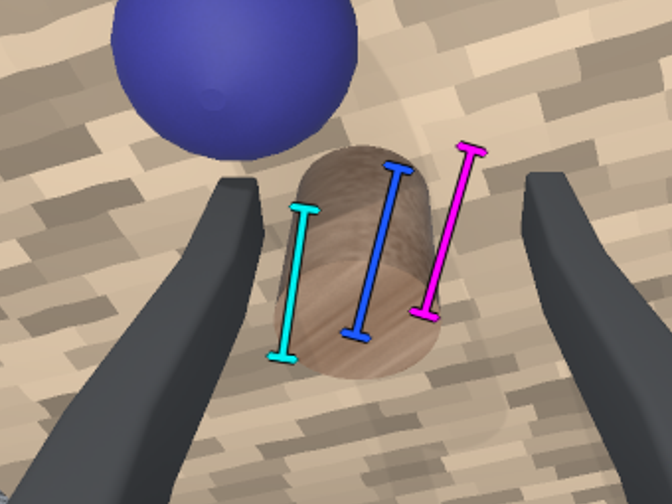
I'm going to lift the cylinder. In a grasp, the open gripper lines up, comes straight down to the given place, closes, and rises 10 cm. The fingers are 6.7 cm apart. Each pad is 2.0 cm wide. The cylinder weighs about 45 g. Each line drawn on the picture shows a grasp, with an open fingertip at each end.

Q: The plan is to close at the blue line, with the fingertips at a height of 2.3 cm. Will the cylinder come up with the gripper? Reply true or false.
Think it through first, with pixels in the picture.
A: Open fingertips: (355, 335) and (398, 168)
Way in: clear.
The fingers overlap it by 2.8 cm from their tips.
Width at the pads: 4.2 cm
Once gripped, the pads press on it head-on.
Weight: about 45 g
Center of mass: (360, 255), 0.5 cm horizontally from the middle of where it's gripped
The pads can hold that.
Answer: true
